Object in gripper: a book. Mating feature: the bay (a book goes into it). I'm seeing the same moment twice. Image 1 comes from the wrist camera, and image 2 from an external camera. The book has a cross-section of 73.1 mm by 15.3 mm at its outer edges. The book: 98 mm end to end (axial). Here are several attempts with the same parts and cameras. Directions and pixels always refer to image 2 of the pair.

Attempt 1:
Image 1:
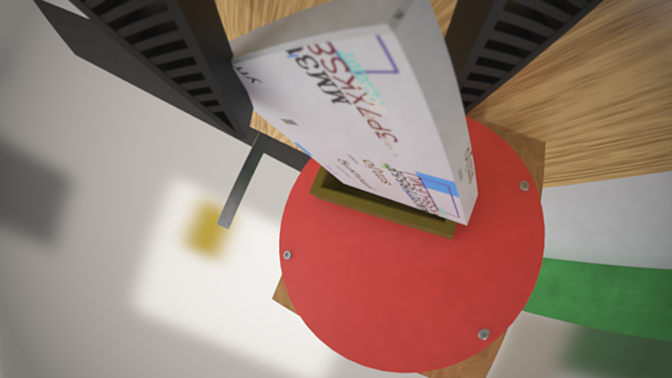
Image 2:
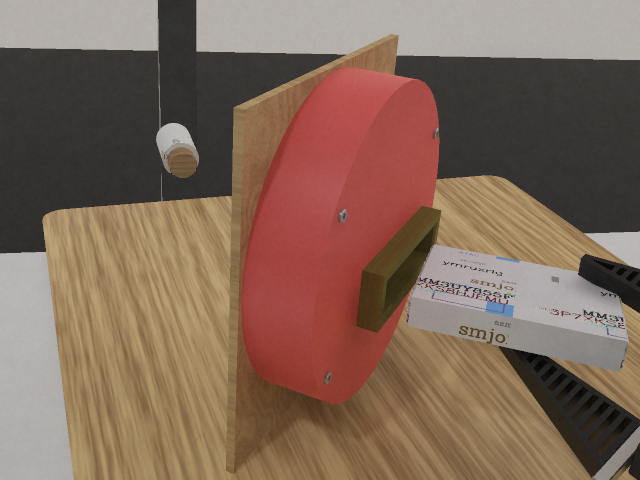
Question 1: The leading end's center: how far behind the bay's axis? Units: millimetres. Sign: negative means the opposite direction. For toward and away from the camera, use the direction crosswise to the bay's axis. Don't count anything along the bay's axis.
-14
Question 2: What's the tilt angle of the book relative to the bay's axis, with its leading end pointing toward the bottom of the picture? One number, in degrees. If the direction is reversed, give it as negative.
+4
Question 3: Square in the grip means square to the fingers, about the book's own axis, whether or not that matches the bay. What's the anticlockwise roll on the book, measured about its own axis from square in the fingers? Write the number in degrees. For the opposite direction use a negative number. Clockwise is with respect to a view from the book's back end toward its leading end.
-32
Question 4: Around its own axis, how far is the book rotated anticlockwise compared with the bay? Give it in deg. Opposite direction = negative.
-6

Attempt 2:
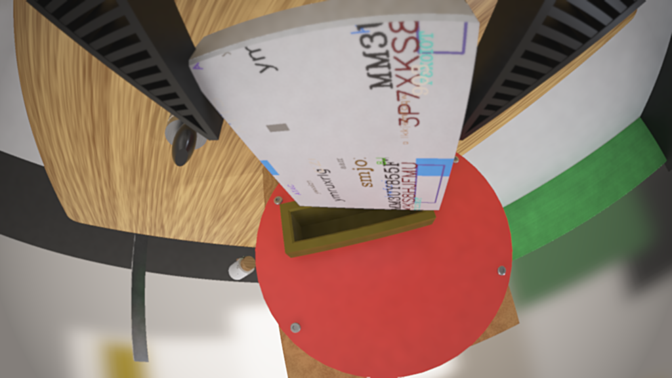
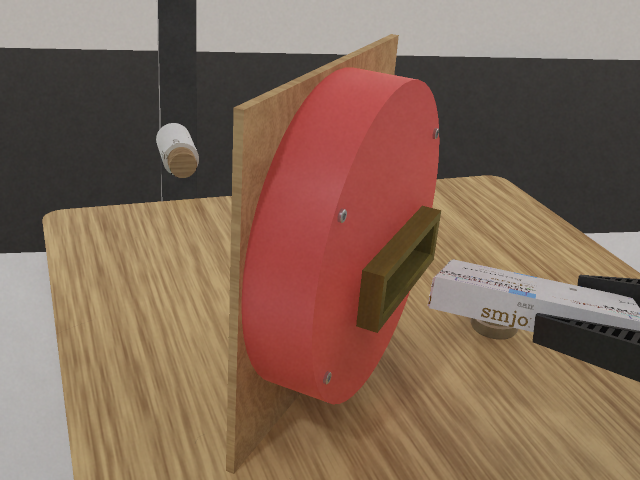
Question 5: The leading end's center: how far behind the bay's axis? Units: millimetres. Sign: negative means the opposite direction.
-7
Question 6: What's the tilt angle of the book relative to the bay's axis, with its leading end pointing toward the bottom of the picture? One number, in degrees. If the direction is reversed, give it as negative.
+3
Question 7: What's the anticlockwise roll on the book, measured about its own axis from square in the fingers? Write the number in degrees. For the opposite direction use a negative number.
-8
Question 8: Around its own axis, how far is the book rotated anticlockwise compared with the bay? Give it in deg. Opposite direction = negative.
-20

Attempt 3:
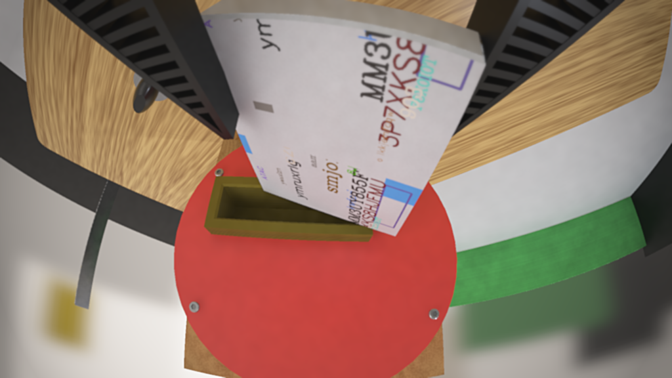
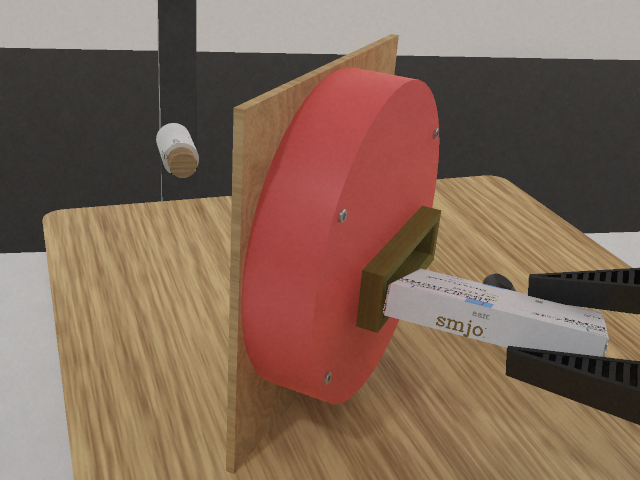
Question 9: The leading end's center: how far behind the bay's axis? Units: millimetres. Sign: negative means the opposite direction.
-20
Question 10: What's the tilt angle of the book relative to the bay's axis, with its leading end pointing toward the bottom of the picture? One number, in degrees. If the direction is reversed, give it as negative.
+2
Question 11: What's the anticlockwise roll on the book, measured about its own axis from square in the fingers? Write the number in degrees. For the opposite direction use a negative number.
-21
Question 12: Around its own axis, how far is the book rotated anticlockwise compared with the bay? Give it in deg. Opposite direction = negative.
-21

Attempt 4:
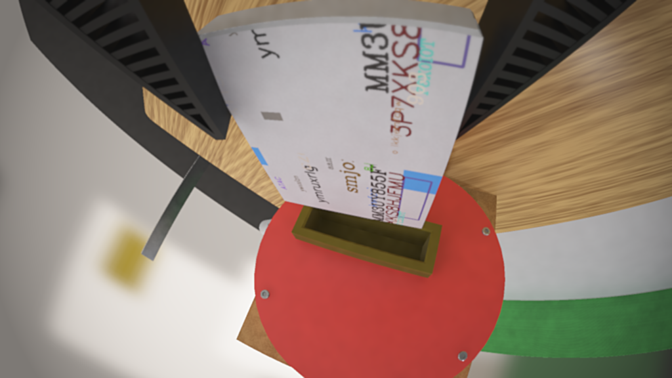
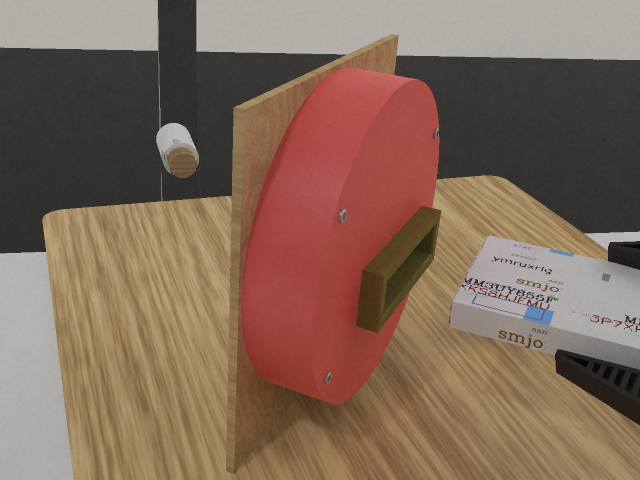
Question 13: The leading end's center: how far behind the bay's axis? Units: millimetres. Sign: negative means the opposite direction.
+7
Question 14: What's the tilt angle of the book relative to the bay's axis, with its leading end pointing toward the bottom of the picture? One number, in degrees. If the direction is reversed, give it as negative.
+2
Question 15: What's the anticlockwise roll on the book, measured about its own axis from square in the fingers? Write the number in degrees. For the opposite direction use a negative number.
-16
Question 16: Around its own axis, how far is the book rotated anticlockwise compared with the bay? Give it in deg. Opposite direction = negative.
+4

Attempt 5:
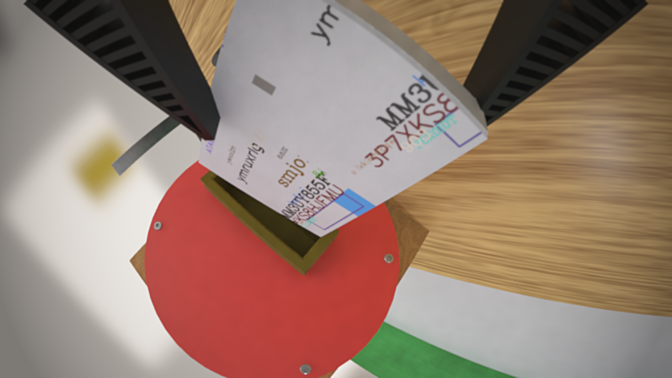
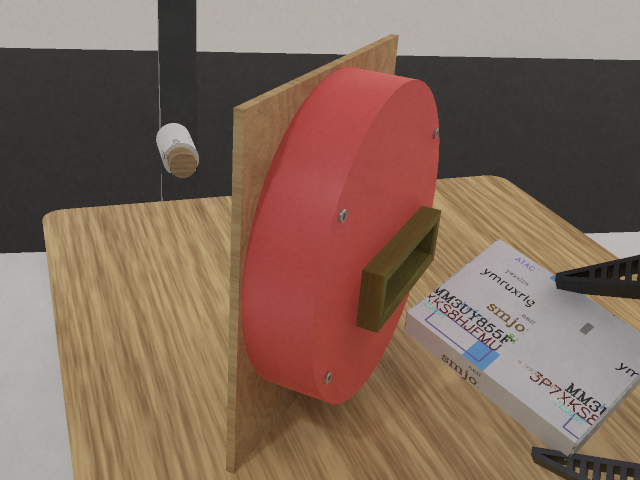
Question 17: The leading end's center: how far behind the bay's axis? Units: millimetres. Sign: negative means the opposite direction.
-5
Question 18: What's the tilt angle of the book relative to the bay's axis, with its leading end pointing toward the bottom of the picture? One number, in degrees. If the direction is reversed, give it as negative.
-19
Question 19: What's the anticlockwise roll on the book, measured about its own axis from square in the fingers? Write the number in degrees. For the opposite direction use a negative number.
-20
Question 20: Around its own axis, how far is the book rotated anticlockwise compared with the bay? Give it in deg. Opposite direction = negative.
+18

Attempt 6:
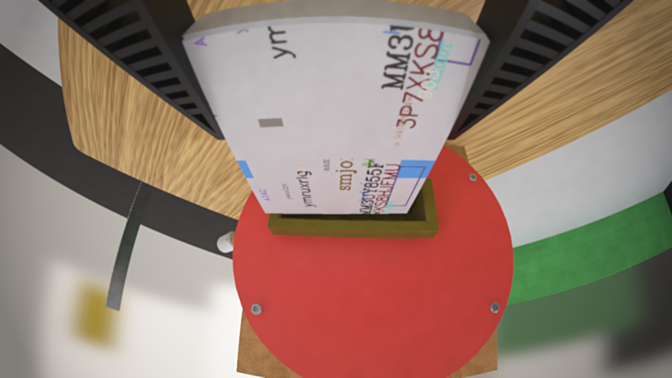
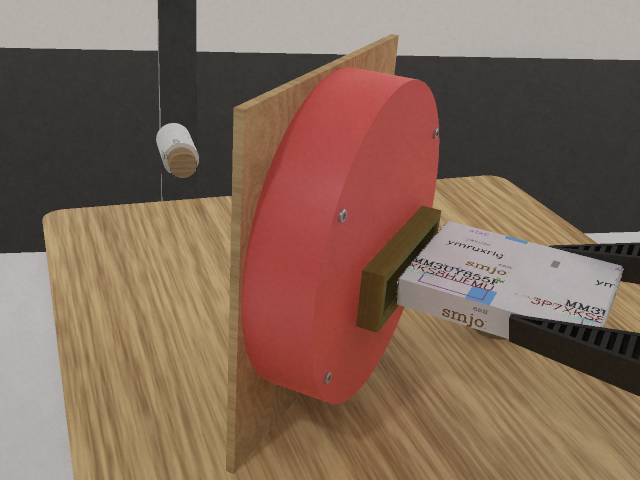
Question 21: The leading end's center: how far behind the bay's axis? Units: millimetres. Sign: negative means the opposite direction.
+8
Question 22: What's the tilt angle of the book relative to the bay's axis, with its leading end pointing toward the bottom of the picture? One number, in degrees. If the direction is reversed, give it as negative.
-1
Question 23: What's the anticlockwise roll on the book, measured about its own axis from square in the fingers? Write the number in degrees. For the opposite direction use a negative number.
0
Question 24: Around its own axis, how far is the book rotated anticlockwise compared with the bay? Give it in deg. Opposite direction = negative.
+3
